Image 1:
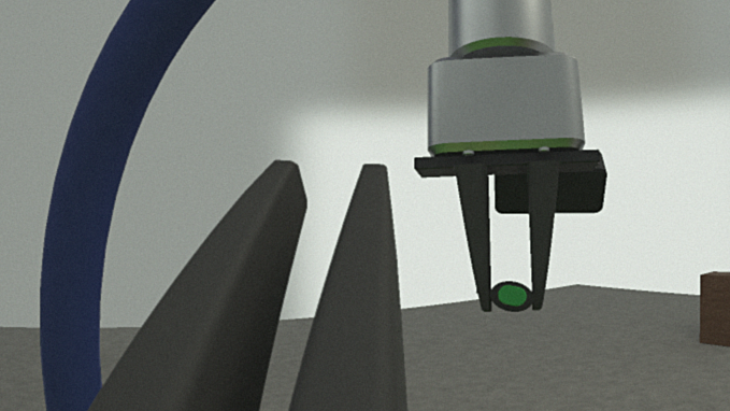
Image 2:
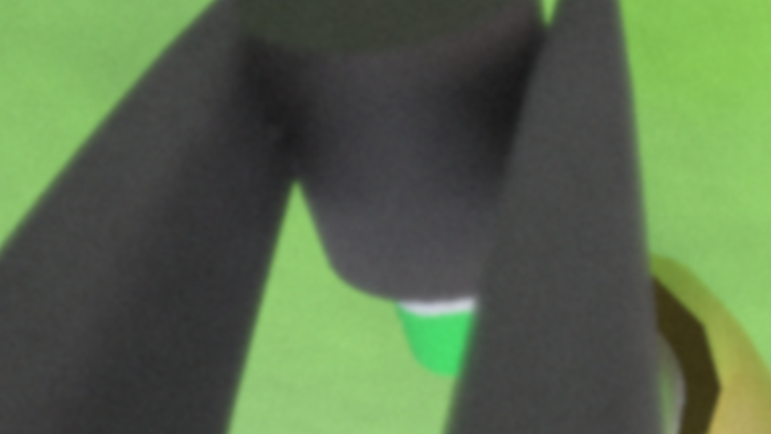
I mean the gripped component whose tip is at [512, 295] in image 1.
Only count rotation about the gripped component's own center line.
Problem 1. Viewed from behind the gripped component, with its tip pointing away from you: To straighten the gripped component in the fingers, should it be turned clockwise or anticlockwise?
clockwise
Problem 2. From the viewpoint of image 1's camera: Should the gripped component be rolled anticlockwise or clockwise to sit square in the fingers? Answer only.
anticlockwise
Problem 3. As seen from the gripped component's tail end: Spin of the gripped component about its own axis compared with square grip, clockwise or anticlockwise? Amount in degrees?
13° anticlockwise
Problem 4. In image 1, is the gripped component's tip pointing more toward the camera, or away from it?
toward
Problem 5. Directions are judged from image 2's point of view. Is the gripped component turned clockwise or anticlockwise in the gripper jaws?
anticlockwise
